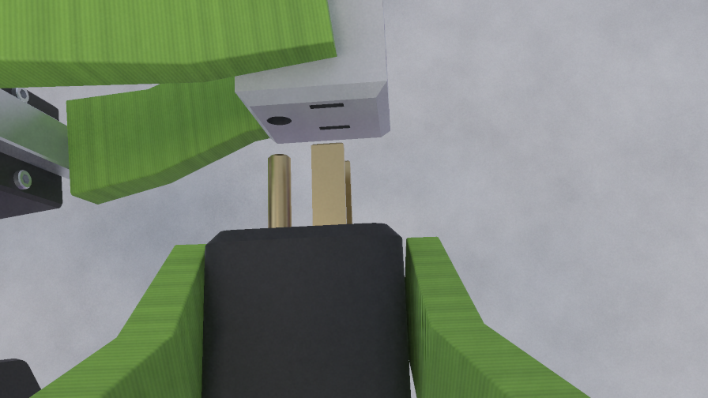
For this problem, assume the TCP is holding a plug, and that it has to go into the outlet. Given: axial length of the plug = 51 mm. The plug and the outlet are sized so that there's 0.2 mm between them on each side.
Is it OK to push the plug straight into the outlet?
Yes. It's lined up and straight, so push it straight in.

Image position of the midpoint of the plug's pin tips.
[307, 154]

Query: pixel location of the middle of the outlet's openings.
[306, 118]

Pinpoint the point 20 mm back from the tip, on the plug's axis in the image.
[309, 251]

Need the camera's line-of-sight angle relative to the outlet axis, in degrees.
69

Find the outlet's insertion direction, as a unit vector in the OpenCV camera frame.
[-0.04, -0.98, 0.21]

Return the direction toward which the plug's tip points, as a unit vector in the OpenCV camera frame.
[-0.04, -0.98, 0.21]

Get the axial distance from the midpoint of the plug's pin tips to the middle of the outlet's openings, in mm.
7.9

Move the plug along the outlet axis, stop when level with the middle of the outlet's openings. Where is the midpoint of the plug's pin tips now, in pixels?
[306, 118]

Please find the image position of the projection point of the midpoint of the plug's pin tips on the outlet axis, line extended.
[307, 155]

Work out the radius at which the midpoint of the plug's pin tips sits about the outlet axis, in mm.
0.2

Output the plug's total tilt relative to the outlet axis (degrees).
0
